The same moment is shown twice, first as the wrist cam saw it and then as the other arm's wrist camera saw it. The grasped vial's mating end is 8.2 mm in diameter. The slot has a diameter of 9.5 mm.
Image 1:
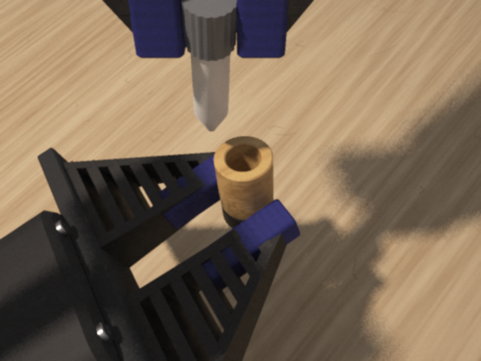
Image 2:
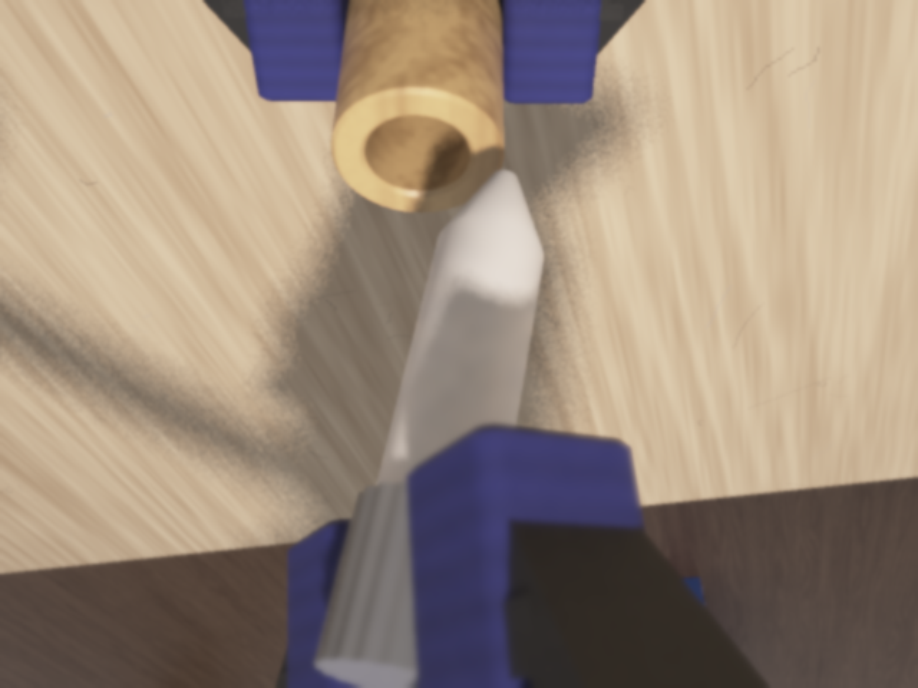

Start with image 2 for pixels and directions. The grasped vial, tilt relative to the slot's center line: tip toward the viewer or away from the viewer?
Toward

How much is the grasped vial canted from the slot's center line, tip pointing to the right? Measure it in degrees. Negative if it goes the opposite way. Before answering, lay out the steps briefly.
Tip at [505, 178]
30 mm back along its center line: [431, 533]
If it were straight, that would be at [511, 536]
The difference has a component of 79.6 px to the left
At about 15.89 px/mm, that's 79.6 / 15.89 = 5.0 mm
Its back end leans asin(5.0 / 30) = 10° that way, so its tip points to the right
So: 10

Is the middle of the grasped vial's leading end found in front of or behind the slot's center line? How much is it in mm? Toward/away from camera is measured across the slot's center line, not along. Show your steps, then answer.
Image 2: tip at [505, 178], slot at [417, 158]
Image 1: tip at [211, 128], slot at [243, 156]
Let g be the gap along the axis, d the offset away from image 2's camera, and s the offset to the right in image 2
s ≈ 7.5 mm
In image 2 it looks 1.2 mm out along the axis: 0.72 g + 0.7 d - 0.05 s = 1.2
In image 1 it looks -7.4 mm across the axis (right is positive): 0.9 d - 0.43 s = -7.4
Solving: g = 6.7 mm, d = -4.6 mm
So: 4.6 mm in front

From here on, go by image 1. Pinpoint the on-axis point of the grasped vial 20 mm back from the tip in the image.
[210, 73]

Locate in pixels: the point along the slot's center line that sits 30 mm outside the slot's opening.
[234, 62]

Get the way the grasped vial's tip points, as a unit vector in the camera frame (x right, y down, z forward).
[-0.05, 0.50, 0.86]

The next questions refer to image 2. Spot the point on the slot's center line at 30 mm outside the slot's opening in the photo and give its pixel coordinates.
[400, 468]

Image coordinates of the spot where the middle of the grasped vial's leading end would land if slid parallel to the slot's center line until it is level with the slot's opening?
[504, 120]

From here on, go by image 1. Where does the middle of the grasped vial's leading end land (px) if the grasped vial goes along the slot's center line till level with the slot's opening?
[214, 145]
